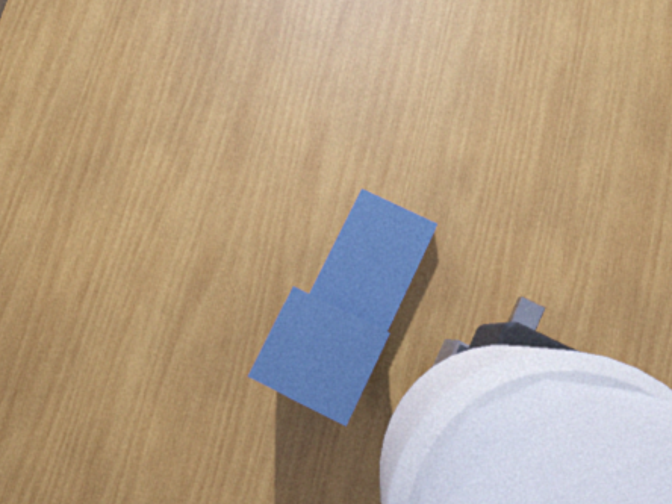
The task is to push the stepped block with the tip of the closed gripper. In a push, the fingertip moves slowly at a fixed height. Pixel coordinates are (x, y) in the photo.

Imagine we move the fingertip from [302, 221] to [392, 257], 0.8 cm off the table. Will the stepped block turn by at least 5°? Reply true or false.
true
